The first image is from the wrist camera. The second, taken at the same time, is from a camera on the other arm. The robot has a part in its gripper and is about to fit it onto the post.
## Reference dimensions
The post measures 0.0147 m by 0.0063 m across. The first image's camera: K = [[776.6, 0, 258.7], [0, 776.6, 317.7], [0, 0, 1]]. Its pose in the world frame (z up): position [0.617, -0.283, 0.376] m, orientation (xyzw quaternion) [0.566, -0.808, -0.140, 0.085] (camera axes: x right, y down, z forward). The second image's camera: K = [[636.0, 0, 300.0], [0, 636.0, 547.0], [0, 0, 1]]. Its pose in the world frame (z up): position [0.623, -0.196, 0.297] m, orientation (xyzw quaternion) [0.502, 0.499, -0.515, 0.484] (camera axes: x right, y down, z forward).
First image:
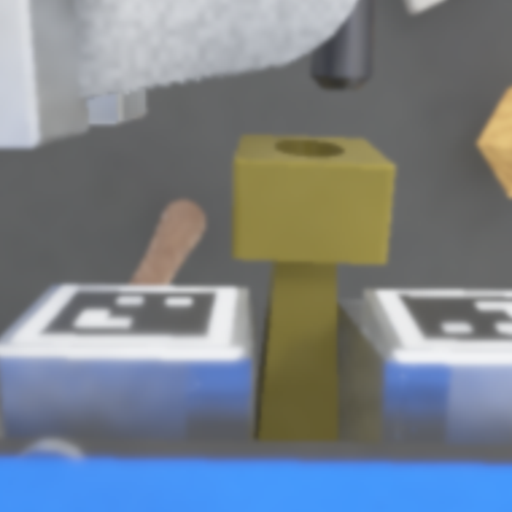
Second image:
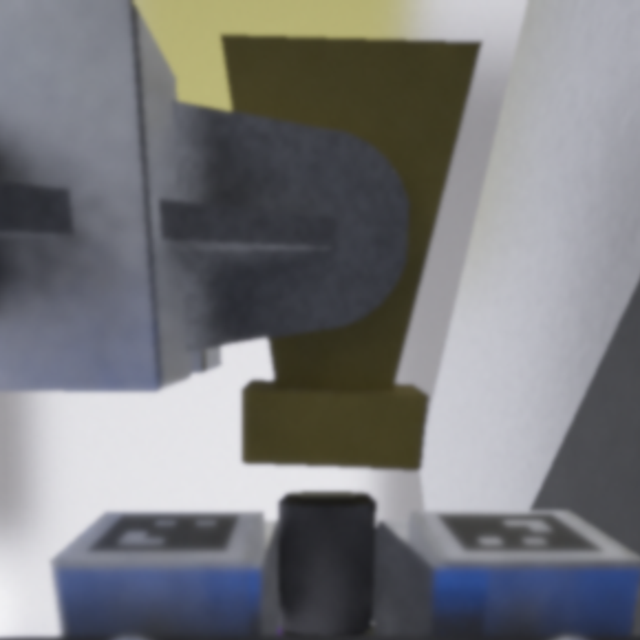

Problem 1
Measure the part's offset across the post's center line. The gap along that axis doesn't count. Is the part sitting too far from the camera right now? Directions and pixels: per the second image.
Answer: No
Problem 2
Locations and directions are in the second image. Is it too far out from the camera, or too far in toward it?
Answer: Too far in toward the camera, 3 mm.
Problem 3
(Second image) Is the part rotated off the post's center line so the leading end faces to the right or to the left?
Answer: Left
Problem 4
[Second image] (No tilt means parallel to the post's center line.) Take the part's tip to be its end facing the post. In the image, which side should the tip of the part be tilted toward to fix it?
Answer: Right
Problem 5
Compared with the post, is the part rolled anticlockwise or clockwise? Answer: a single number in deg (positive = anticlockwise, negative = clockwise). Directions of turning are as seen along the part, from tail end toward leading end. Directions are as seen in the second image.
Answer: -1
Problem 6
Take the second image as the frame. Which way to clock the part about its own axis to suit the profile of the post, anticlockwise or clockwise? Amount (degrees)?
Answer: 1° anticlockwise
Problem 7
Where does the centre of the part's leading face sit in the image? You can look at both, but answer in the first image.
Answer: (308, 147)
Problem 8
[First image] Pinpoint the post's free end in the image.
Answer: (340, 89)
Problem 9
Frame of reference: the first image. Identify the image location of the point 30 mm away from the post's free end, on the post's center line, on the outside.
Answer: (328, 363)
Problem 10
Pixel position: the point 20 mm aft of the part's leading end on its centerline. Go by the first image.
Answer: (298, 326)
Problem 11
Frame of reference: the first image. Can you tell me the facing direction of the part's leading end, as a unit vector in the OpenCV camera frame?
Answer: [0.04, -0.95, -0.32]
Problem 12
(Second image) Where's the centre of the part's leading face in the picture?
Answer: (330, 456)
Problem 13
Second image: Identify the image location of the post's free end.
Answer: (327, 492)
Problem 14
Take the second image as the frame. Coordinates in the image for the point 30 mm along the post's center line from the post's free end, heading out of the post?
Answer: (330, 268)
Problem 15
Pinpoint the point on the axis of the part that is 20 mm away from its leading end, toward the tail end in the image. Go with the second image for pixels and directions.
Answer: (337, 300)
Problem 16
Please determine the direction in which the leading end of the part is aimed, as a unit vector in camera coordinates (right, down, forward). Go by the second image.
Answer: [-0.03, 0.94, 0.35]
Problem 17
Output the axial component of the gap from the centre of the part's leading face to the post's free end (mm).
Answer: 6
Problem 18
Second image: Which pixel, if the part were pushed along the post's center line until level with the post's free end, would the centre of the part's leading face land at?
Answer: (329, 497)
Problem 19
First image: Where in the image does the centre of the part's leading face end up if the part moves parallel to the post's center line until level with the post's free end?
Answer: (310, 89)
